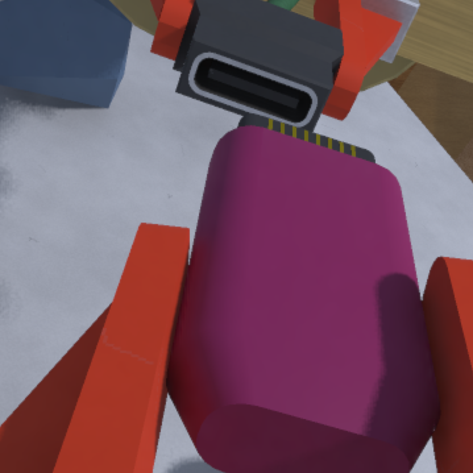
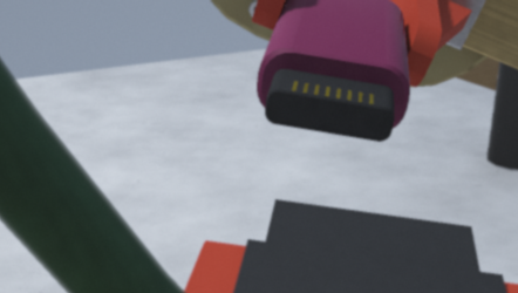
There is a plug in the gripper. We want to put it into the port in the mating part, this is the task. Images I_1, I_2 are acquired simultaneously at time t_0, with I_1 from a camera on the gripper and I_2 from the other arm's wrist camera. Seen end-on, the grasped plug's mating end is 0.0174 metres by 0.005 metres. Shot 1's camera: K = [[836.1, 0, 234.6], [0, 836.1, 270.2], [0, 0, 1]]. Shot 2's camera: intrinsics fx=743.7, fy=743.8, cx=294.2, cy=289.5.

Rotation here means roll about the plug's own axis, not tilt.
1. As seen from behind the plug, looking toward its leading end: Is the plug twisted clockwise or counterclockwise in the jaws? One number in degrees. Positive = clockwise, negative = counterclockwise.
+12

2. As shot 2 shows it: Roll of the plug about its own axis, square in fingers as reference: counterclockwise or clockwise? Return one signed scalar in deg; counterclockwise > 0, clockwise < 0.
+12

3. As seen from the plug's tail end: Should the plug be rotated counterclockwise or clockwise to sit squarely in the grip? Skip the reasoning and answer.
Counterclockwise
